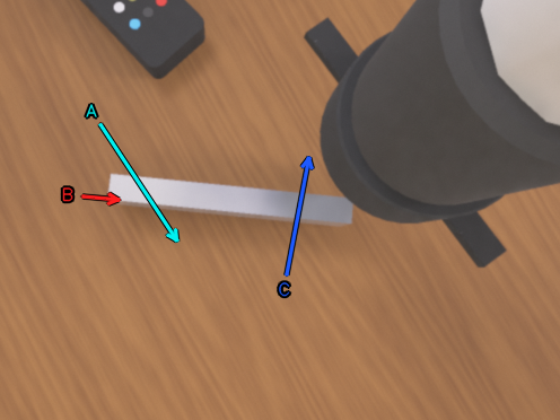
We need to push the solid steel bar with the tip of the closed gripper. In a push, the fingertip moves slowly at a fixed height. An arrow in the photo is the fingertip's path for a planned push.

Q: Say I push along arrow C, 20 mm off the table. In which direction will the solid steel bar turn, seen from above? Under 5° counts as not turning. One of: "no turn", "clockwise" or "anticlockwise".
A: anticlockwise
